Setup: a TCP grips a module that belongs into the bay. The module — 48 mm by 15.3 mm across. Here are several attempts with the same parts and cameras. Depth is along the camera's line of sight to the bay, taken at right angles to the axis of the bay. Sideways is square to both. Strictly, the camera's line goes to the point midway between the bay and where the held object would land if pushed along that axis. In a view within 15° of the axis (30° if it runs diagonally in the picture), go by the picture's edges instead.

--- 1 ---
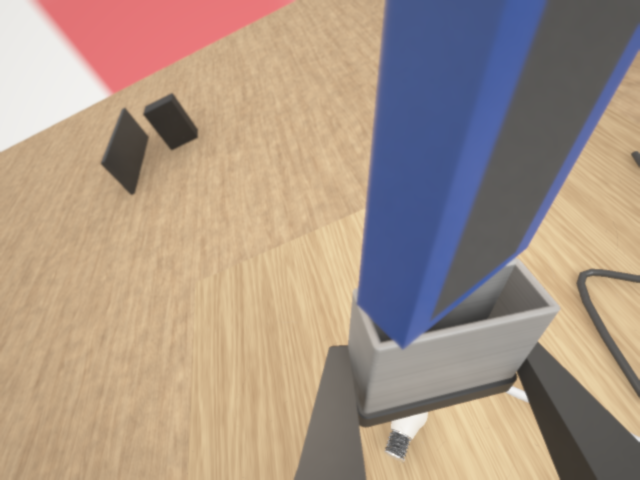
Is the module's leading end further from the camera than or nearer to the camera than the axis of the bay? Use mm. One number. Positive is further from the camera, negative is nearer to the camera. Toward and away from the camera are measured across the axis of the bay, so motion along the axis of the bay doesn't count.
-2.2

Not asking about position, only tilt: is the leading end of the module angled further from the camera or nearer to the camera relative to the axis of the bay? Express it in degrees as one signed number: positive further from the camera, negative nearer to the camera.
4

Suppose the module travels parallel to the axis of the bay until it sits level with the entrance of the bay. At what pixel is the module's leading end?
(438, 298)

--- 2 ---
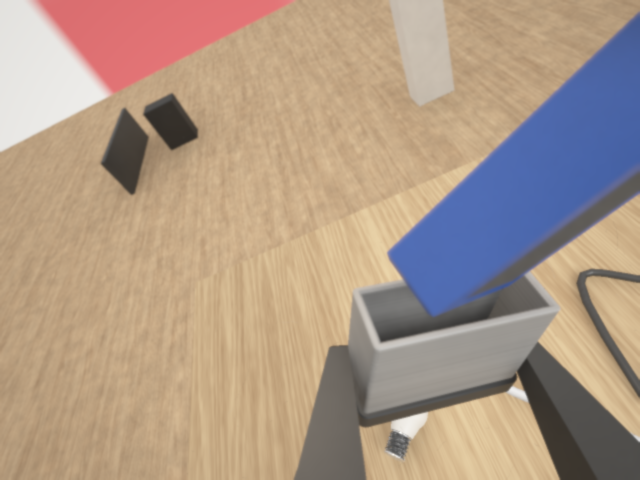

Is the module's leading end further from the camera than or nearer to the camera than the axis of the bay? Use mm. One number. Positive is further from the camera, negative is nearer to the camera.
-5.6

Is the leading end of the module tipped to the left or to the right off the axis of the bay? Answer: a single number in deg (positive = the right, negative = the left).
-28

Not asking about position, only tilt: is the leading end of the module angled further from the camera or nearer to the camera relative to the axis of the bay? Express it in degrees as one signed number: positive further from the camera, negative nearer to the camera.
-21

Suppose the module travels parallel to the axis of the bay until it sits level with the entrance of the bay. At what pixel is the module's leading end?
(441, 310)

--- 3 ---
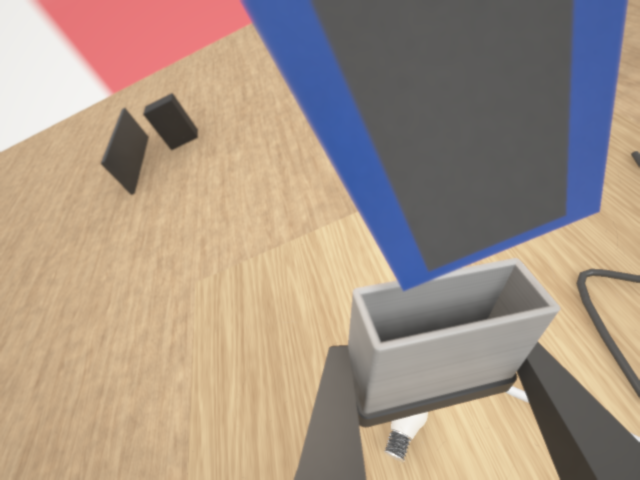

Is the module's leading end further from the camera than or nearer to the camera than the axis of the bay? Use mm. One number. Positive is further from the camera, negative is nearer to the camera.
8.6

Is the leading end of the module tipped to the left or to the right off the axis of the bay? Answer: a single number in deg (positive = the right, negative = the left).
18

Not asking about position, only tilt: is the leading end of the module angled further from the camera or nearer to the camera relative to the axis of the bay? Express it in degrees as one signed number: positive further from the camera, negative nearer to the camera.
19

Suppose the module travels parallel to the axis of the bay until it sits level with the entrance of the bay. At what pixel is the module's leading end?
(465, 278)

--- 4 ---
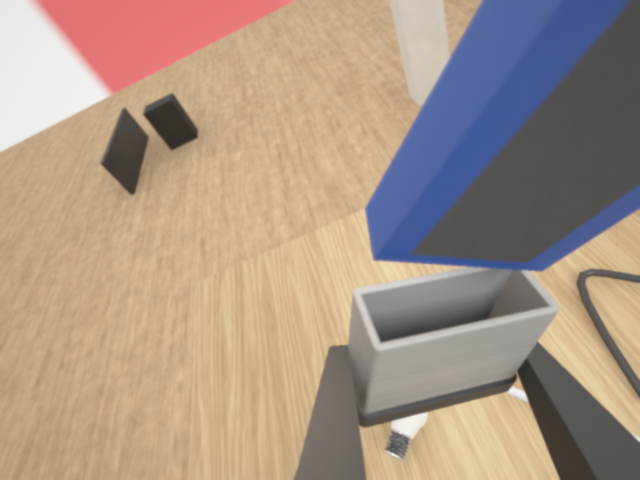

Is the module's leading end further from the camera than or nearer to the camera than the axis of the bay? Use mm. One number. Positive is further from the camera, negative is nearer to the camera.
5.7

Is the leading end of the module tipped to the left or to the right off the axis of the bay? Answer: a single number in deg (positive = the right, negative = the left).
-19

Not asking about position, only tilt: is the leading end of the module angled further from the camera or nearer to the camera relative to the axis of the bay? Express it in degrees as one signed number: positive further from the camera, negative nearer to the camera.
6

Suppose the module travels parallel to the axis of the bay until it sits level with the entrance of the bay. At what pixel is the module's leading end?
(441, 277)

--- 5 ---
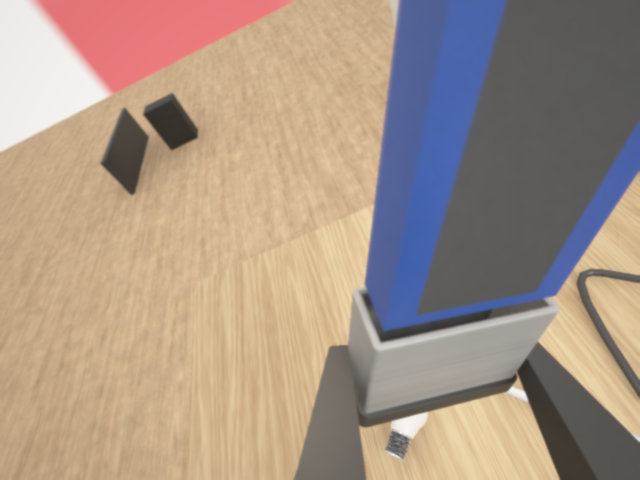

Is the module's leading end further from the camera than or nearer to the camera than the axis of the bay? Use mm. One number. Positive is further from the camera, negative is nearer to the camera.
0.1

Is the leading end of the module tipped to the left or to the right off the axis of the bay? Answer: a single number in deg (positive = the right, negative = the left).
0

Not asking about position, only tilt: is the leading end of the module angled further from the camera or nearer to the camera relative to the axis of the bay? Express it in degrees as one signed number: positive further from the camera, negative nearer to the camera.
0

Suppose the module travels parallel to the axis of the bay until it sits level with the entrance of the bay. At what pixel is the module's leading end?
(455, 298)

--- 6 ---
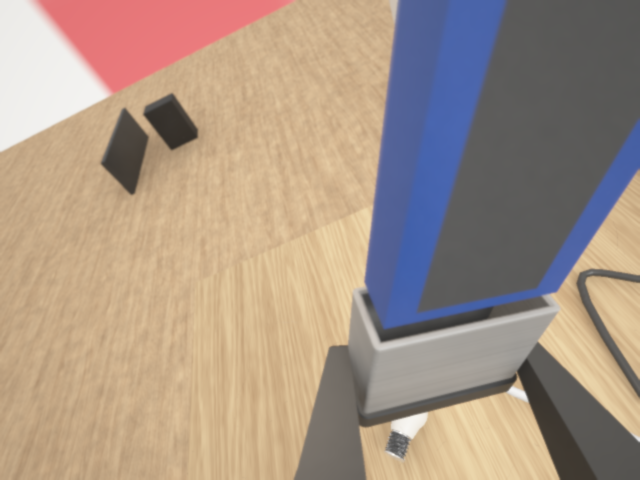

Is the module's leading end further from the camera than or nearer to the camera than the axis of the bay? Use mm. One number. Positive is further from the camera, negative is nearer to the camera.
0.0

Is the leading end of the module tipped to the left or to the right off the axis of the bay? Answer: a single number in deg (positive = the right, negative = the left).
0

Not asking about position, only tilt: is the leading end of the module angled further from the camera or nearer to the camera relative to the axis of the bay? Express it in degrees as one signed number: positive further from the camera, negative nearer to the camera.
0

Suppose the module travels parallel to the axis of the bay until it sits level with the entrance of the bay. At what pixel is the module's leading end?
(454, 298)

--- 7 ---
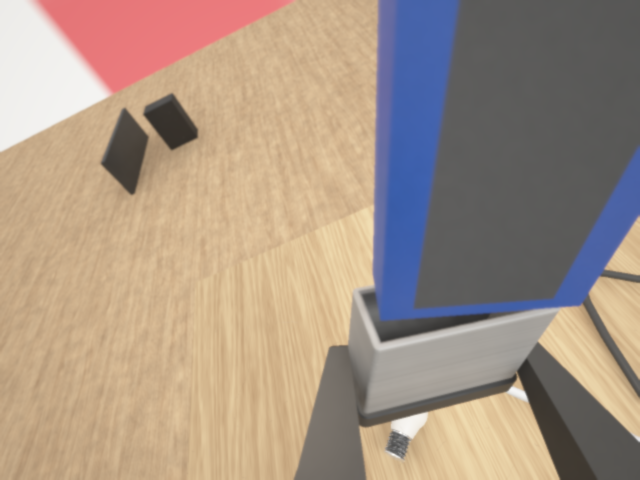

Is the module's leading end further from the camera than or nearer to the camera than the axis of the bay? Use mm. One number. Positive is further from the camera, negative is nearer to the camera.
-1.3

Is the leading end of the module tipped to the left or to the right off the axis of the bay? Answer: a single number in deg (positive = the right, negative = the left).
4

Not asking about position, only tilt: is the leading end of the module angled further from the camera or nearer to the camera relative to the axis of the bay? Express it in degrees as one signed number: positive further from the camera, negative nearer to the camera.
3

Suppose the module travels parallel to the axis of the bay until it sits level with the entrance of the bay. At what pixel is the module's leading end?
(463, 305)
